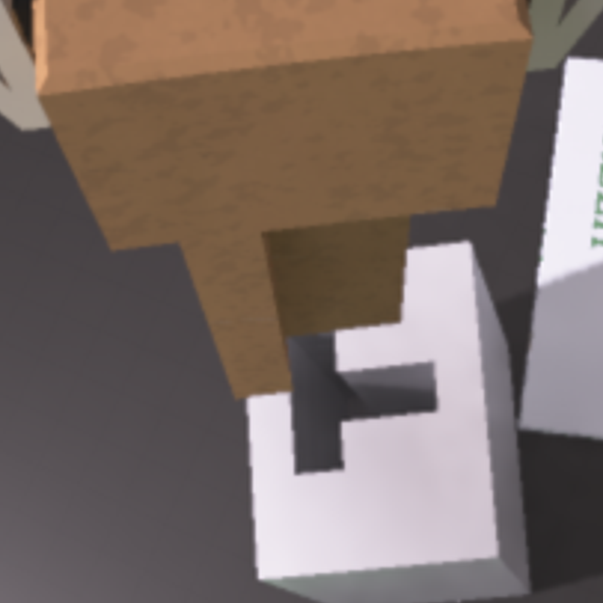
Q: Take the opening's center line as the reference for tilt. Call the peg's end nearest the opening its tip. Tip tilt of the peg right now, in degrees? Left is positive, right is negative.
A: +10°
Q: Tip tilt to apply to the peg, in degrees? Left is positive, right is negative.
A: -10°
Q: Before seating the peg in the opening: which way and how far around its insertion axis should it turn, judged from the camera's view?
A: clockwise 3°
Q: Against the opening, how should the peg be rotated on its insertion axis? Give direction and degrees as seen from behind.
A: Clockwise 3°
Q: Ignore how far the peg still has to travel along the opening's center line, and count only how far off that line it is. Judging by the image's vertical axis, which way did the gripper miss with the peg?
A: Up
